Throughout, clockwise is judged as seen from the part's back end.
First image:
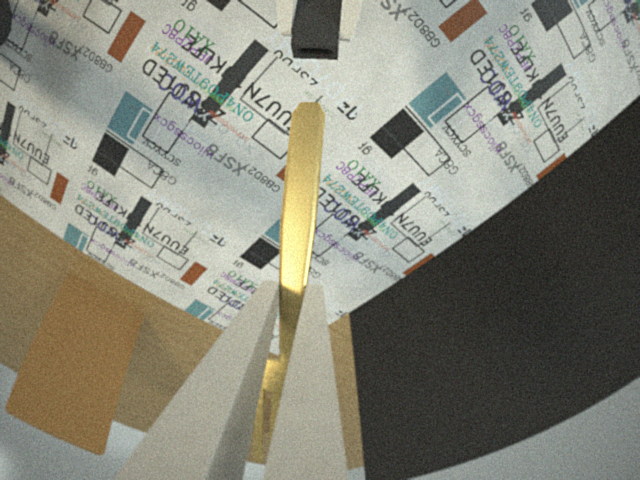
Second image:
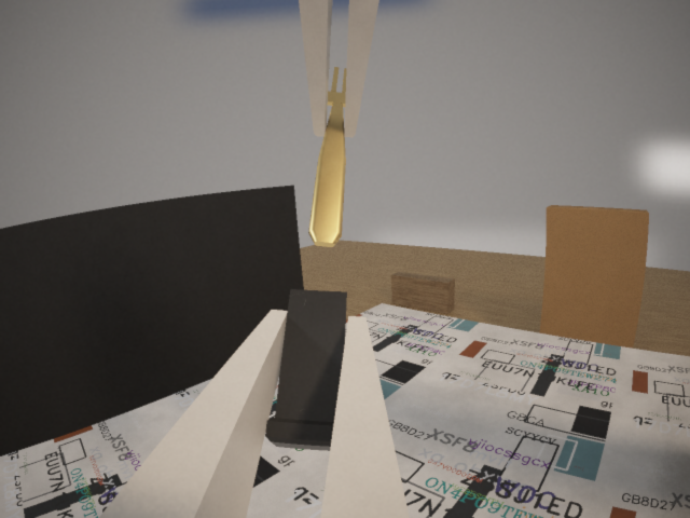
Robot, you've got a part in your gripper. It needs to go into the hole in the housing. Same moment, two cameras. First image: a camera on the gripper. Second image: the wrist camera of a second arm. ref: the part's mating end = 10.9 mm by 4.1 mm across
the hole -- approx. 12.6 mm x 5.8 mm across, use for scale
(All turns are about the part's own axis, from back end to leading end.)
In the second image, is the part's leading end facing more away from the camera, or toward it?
toward

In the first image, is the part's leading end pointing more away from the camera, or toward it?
away
